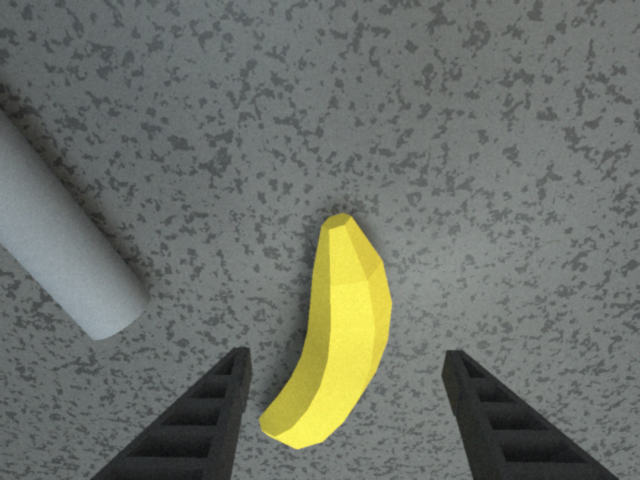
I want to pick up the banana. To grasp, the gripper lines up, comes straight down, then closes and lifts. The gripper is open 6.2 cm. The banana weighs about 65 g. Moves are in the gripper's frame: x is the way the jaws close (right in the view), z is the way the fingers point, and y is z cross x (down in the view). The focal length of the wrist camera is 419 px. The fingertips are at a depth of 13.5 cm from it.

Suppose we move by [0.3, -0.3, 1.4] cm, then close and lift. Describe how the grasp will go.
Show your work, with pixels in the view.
Open fingertips: [265, 324] and [443, 326]
Their height above the table: 3.3 cm
Way in: clear.
Between the pads: nothing. They close 0.5 cm short of it.
Answer: The fingers miss it, and close on air.

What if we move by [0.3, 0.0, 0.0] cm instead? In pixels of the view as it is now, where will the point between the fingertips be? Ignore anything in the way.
[358, 361]

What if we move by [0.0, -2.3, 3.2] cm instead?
[345, 250]
